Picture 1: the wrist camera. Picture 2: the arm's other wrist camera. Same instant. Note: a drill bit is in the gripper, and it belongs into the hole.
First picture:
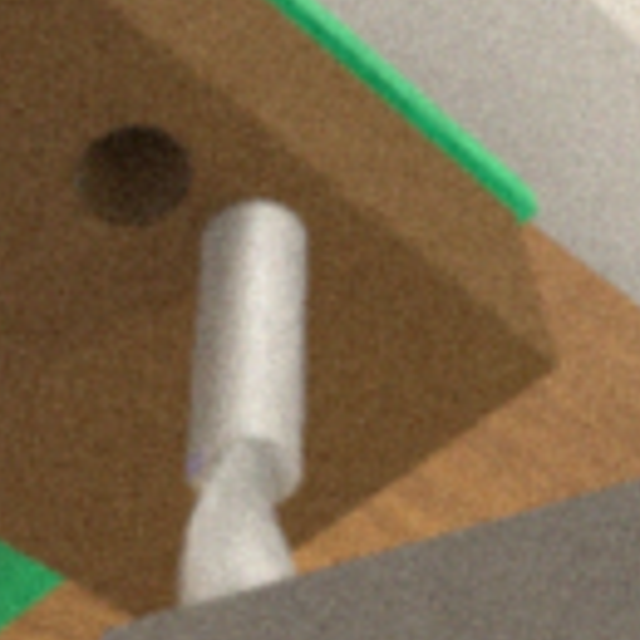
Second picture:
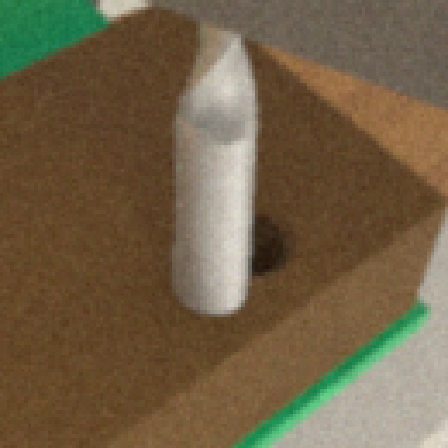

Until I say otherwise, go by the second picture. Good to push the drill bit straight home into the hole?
No. Swing the drill bit's back end 5° to the right and 6° nearer to the camera, pivoting on its leading end. Move the drill bit 4.8 mm to the right and 14.4 mm further from the camera. Then push it straight in.
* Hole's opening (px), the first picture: (133,184)
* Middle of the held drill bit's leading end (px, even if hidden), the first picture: (254,236)
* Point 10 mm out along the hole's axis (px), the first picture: (136,237)
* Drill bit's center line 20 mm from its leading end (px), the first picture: (248,358)
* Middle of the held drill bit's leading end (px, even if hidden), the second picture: (210,290)
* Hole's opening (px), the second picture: (249,237)
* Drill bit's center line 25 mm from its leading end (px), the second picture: (214,176)
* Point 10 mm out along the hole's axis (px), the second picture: (256,201)
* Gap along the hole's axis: 2.9 mm
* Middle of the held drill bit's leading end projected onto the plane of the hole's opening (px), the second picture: (208,300)
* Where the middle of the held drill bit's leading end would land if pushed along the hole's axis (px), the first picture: (252,221)
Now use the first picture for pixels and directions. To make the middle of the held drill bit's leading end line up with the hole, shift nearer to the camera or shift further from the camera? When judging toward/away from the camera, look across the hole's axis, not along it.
Nearer
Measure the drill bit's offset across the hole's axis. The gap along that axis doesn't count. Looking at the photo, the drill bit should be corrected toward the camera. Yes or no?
Yes
